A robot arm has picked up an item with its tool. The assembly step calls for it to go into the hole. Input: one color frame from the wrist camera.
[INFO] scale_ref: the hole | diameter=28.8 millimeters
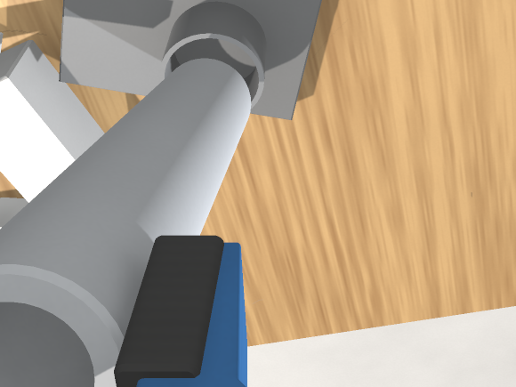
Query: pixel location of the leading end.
[205, 102]
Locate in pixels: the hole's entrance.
[211, 79]
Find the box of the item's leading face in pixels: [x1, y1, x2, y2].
[160, 58, 250, 146]
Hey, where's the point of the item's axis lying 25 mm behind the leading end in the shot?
[189, 125]
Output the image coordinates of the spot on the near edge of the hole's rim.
[219, 39]
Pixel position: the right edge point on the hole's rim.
[258, 87]
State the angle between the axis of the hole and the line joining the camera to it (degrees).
32
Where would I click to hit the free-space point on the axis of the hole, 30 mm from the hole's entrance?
[201, 137]
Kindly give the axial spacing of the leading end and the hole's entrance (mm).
17.5
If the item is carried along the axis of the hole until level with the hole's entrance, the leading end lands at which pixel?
[211, 71]
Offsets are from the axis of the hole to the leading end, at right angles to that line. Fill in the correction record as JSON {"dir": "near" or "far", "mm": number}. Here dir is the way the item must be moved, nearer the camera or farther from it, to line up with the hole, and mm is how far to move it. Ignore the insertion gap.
{"dir": "far", "mm": 2.9}
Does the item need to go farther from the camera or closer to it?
Farther from the camera, by 2.9 mm.
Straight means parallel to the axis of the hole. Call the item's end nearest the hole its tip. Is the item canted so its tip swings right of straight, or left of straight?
Right
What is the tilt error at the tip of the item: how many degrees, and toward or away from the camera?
19° away from the camera
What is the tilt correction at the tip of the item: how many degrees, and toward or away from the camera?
19° toward the camera
